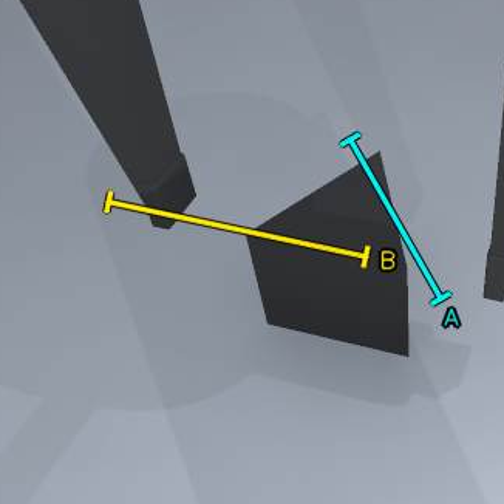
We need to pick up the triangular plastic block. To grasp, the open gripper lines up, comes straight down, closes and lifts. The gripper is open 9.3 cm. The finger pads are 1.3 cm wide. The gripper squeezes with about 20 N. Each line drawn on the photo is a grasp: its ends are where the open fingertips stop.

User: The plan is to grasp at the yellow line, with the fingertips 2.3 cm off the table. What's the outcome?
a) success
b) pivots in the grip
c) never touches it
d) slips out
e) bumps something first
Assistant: e
